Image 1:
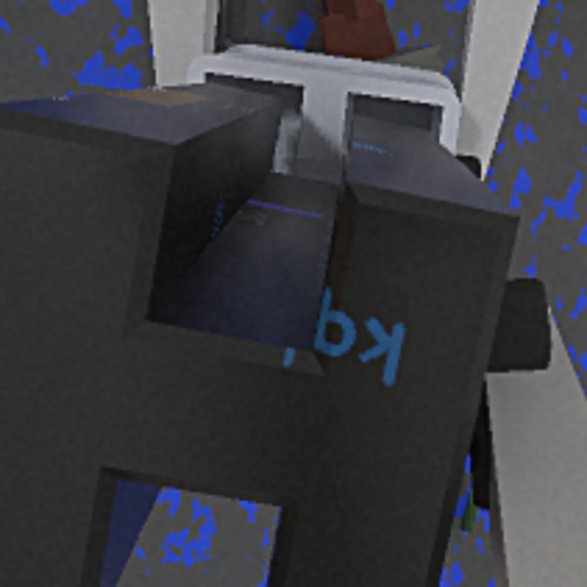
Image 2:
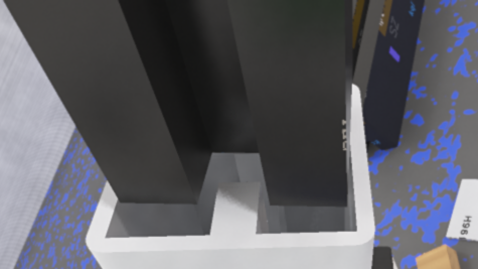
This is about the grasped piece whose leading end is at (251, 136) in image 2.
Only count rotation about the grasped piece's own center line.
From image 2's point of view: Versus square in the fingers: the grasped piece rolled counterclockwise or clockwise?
Clockwise

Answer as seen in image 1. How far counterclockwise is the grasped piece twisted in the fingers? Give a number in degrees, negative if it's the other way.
-14.5

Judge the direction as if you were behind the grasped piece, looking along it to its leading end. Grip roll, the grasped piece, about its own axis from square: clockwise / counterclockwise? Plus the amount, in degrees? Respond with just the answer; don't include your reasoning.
14.5° clockwise
